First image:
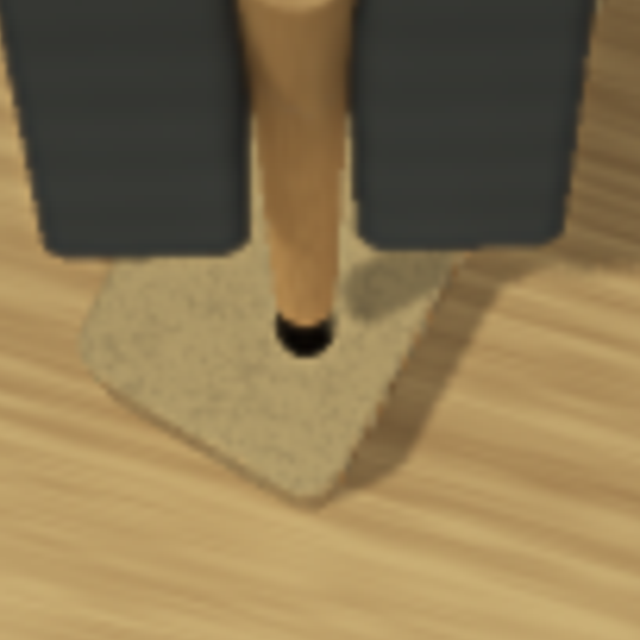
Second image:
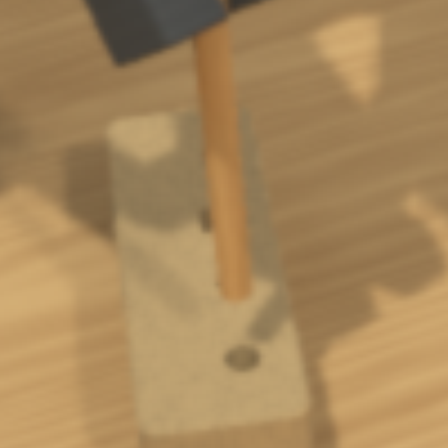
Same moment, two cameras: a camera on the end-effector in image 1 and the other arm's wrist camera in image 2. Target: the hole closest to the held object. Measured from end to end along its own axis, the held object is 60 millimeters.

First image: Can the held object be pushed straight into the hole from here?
Yes. It's lined up and straight, so guide it straight in.
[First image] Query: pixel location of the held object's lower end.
(305, 292)
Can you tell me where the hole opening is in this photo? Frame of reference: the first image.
(305, 324)
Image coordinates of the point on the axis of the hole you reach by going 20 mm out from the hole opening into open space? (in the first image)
(303, 269)
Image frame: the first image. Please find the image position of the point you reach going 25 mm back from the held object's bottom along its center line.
(302, 201)
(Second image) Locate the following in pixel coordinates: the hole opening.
(242, 358)
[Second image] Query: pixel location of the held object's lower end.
(236, 290)
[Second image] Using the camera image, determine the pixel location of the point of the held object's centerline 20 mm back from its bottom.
(224, 174)
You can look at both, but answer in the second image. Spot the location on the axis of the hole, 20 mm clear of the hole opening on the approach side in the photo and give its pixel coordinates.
(231, 250)
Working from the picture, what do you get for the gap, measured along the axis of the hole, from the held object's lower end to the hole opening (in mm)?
12.9 mm
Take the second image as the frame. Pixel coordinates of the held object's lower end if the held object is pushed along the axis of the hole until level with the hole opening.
(243, 358)
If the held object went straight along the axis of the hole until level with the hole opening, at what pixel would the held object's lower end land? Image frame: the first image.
(306, 326)
